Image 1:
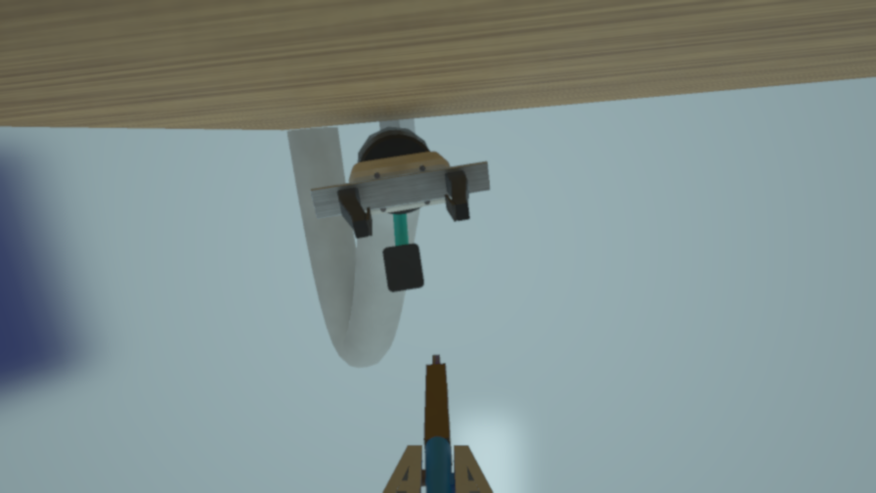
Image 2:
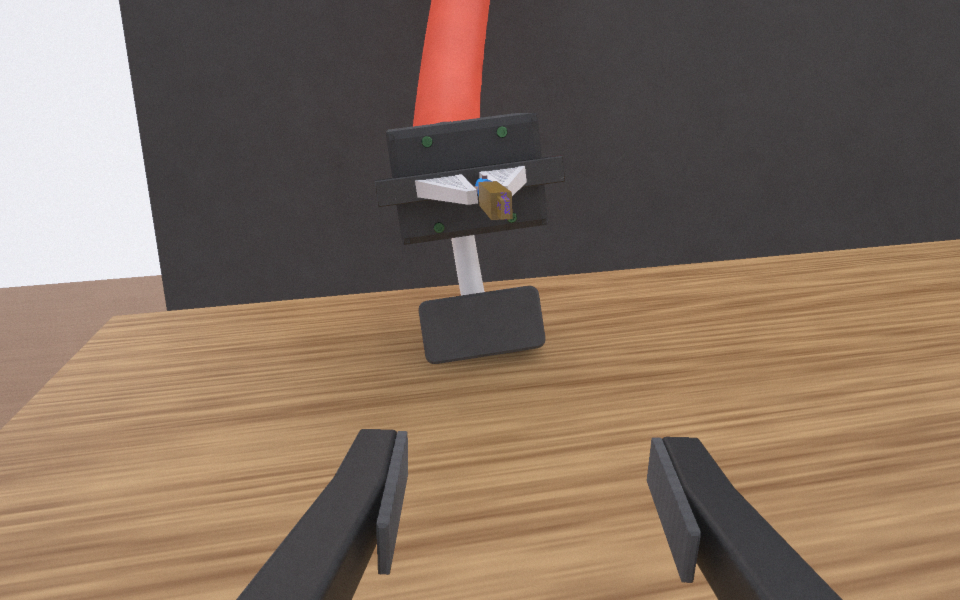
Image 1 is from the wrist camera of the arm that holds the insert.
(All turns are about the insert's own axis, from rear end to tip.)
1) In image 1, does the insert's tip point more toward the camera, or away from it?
Away
